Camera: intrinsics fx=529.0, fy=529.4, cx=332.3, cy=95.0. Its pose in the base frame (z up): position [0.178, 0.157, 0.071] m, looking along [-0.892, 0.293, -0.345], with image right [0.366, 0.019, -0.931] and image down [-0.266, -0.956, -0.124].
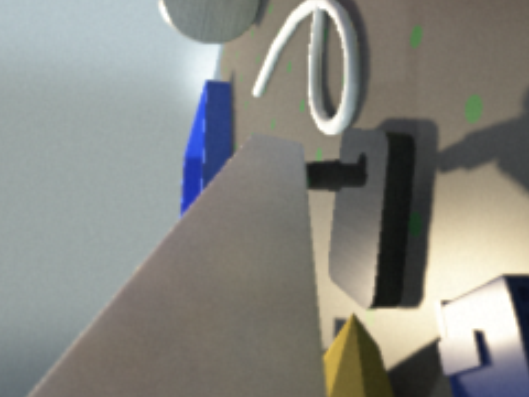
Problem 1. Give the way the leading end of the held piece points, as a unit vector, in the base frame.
[-0.04, 0.09, -1.00]

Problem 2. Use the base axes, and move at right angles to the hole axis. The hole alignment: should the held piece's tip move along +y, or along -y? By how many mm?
+y, 5.0 mm

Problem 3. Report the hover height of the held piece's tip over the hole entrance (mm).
4.8 mm

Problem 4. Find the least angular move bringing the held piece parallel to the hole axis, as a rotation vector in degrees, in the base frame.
[-5, -2, 0]

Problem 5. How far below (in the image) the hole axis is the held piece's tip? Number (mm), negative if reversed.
3.0

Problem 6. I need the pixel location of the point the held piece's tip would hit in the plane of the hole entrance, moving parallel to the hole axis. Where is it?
(378, 176)

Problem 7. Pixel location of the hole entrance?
(361, 163)

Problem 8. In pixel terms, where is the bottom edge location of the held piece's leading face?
(362, 187)

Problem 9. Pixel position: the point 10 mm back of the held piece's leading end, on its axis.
(327, 175)

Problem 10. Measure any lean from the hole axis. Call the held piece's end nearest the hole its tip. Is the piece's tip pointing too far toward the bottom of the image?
No

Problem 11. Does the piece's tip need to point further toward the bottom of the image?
Yes

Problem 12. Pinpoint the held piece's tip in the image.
(362, 175)

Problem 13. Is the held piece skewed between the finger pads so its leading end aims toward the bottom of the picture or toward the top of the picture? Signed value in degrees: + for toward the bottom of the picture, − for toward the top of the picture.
0.0

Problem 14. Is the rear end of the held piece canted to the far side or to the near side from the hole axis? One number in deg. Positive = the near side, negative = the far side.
3.0

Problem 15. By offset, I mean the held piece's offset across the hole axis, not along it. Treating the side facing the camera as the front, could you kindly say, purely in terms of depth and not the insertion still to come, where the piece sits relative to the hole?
In front of it

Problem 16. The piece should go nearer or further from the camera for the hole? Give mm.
Further, 11.6 mm.

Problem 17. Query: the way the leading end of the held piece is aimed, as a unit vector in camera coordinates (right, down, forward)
[0.91, 0.05, 0.40]

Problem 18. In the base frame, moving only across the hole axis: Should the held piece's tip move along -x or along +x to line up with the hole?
-x
